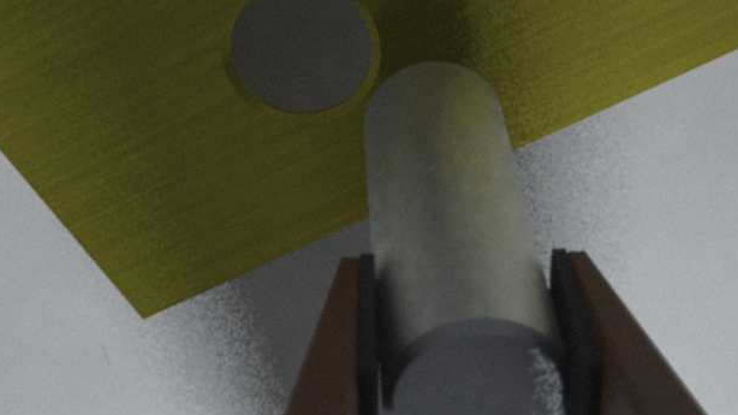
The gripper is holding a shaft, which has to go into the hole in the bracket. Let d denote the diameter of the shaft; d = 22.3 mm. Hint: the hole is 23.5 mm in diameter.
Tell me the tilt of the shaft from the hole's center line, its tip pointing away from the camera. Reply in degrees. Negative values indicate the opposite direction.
0
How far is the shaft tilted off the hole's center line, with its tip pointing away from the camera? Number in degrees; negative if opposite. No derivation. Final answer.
0
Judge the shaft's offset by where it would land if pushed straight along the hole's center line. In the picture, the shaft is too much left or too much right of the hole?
Too much right
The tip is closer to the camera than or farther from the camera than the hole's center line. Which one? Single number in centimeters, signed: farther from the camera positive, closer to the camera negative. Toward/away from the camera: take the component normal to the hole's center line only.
0.7
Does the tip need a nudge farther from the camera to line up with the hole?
no
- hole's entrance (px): [301, 53]
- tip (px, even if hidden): [432, 122]
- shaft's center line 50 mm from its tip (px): [463, 314]
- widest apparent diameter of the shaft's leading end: 122 px
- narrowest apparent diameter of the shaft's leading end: 108 px
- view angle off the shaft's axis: 29 deg
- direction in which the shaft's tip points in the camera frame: [-0.07, -0.64, 0.76]
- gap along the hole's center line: 1.4 cm
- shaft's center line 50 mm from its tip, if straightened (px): [462, 312]
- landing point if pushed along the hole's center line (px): [426, 83]
